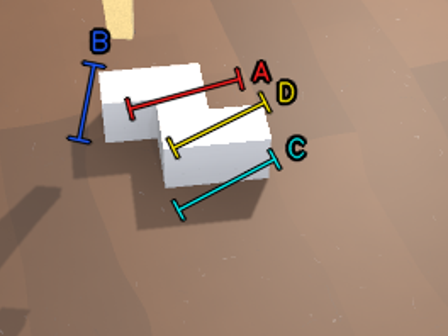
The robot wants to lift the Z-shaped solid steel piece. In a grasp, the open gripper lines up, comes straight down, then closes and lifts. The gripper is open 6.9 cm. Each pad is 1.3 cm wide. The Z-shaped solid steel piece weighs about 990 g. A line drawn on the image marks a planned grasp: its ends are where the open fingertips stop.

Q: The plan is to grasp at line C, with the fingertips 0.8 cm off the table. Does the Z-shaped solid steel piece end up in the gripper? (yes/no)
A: no
